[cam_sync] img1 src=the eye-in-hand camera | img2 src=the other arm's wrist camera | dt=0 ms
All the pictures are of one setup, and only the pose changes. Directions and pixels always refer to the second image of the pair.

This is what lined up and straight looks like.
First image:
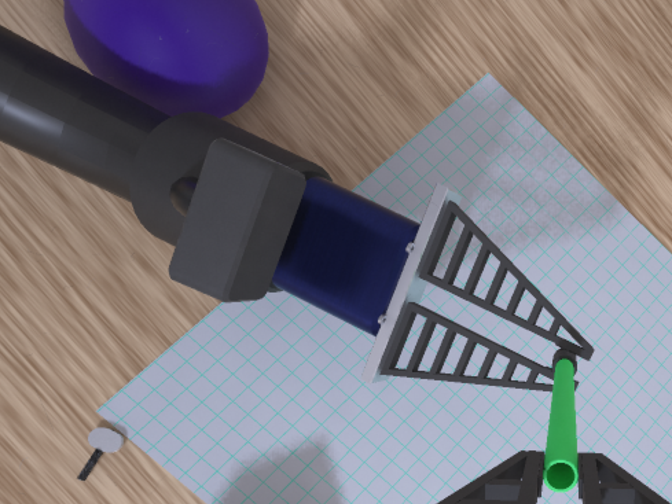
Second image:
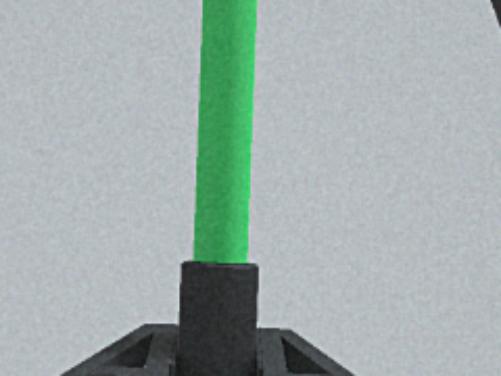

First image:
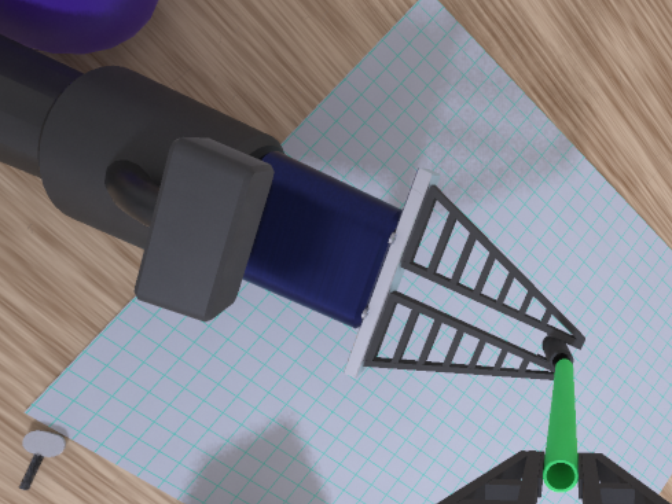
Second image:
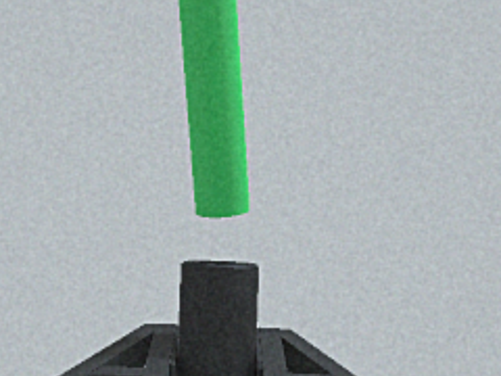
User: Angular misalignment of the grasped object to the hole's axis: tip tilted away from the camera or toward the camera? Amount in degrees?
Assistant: away, 14 degrees
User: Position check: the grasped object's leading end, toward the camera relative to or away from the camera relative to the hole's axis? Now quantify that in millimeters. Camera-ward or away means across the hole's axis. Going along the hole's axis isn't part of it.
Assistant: away, 0.1 mm
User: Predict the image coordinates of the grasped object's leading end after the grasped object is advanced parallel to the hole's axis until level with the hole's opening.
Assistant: [220, 262]
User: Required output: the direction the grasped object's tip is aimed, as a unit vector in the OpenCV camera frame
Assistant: [0.07, 0.96, 0.26]

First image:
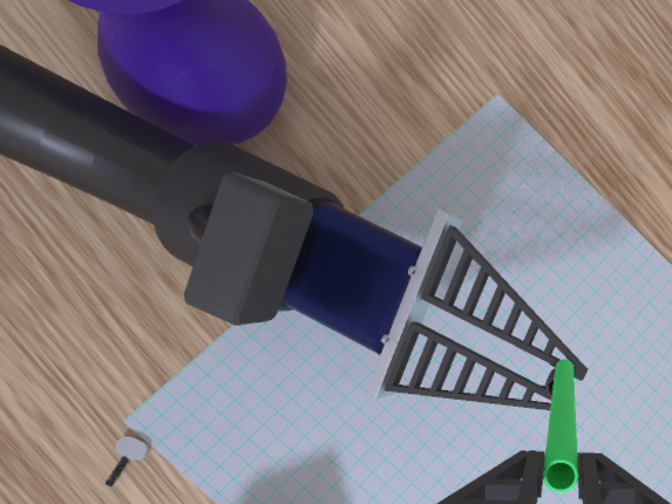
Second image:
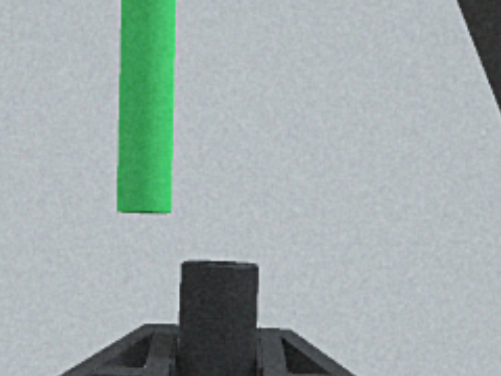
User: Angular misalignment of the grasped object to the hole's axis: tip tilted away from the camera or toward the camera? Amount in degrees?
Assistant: toward, 3 degrees
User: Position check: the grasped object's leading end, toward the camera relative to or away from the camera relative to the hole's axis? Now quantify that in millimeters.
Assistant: toward, 0.4 mm
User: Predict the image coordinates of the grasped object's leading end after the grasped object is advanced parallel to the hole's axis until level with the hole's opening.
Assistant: [142, 259]
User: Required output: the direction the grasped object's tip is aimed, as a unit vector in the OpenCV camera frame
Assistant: [-0.02, 1.00, -0.03]

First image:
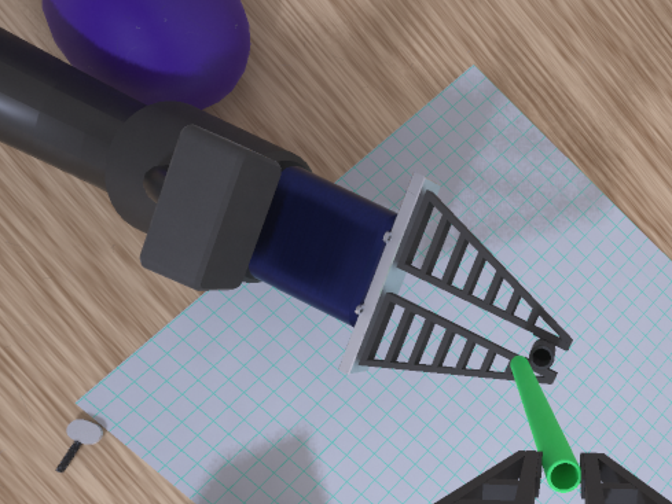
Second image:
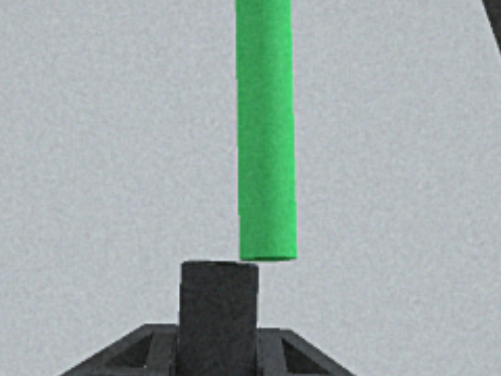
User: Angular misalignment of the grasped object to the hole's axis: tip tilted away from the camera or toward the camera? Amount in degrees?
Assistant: toward, 8 degrees
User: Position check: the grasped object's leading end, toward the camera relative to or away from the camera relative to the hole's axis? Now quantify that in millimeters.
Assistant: toward, 7.1 mm
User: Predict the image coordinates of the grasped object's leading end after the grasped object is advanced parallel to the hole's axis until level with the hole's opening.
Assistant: [267, 266]
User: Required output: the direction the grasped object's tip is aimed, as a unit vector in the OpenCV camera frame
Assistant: [0.01, 0.99, -0.14]

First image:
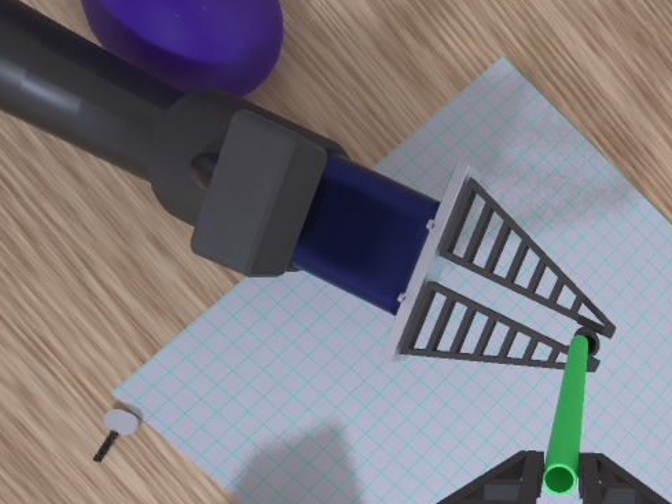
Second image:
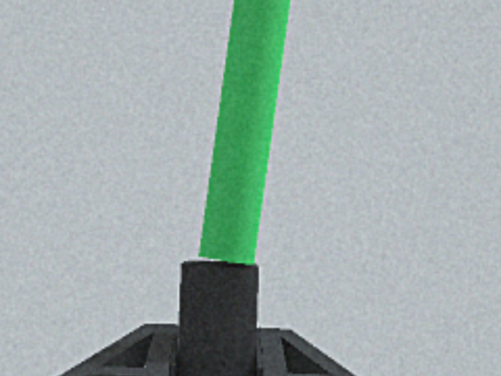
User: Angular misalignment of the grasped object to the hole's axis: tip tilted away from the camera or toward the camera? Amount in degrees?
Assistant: away, 1 degree
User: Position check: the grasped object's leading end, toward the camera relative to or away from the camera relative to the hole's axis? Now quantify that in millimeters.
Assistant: toward, 3.2 mm
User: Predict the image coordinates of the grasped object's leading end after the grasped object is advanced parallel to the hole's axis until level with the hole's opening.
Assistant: [226, 263]
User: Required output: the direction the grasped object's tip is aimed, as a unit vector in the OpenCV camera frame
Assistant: [-0.14, 0.99, 0.02]
